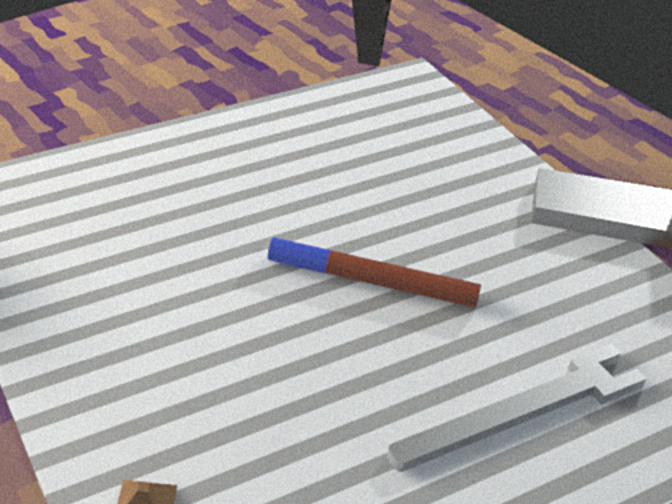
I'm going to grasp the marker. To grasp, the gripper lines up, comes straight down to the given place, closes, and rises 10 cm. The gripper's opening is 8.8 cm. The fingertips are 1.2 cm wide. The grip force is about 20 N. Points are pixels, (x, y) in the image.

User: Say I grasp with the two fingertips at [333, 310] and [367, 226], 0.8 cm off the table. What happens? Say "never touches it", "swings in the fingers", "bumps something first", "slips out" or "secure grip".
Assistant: secure grip
